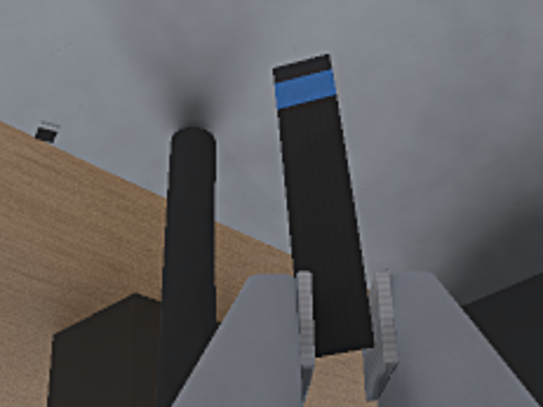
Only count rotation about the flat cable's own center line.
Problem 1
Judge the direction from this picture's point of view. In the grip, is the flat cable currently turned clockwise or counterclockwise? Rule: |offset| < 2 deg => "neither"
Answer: counterclockwise
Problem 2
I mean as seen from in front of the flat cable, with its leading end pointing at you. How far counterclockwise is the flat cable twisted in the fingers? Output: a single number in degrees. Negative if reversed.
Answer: -19
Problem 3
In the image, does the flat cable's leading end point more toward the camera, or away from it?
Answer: away
